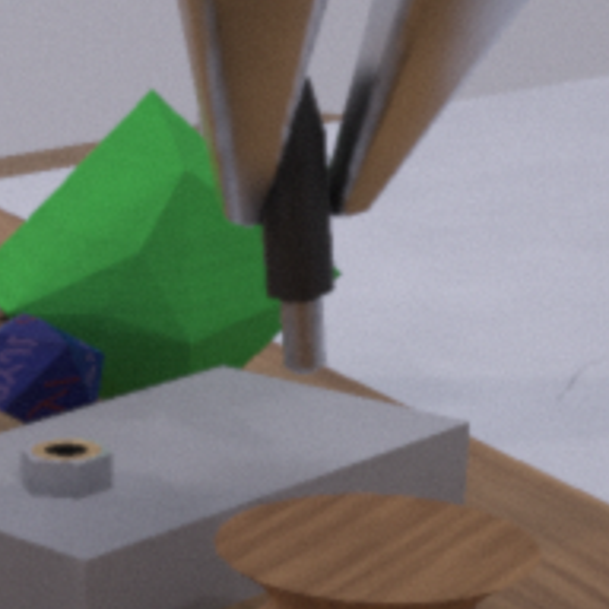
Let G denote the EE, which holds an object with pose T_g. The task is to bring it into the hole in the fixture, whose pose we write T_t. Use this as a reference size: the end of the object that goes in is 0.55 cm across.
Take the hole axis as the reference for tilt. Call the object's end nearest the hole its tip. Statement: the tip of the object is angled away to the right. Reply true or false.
true
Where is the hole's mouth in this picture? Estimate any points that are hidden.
(66, 450)
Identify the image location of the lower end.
(305, 369)
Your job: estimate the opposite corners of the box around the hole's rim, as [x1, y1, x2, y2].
[44, 443, 88, 456]
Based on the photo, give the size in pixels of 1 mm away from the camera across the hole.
2.3
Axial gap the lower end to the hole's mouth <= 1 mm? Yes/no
No
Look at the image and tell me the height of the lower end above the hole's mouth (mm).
9.7 mm
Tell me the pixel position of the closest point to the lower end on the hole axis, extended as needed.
(65, 381)
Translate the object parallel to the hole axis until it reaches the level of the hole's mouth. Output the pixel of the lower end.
(303, 437)
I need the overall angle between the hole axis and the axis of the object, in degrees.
6 deg
